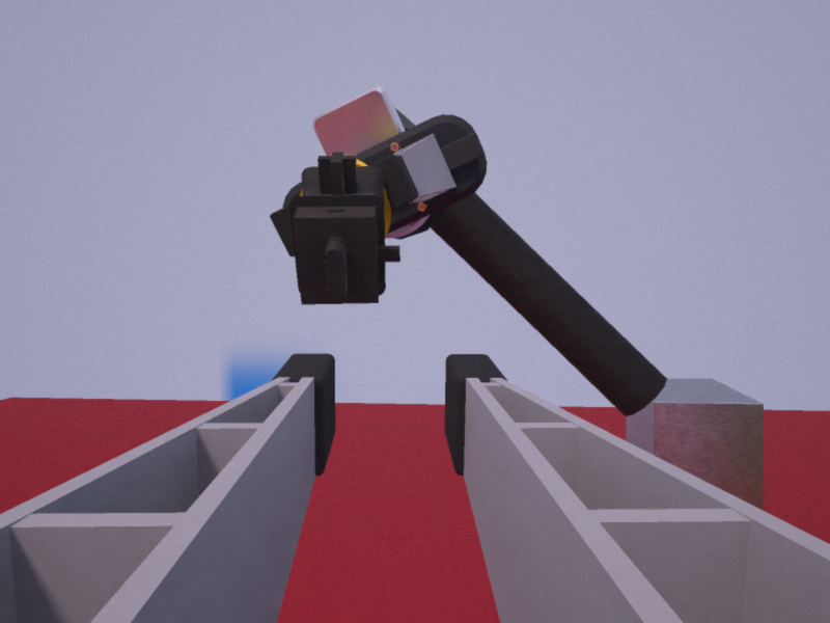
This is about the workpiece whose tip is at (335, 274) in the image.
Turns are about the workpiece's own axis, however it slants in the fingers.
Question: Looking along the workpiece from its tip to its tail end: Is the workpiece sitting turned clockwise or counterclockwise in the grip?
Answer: clockwise
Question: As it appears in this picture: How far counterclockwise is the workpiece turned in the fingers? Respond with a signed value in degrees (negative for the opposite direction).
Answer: -25
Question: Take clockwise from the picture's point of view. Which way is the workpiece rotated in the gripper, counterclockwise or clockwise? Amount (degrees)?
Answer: 25° clockwise
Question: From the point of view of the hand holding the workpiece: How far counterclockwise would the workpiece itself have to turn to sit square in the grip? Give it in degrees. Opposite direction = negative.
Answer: -25
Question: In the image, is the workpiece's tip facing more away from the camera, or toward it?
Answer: toward
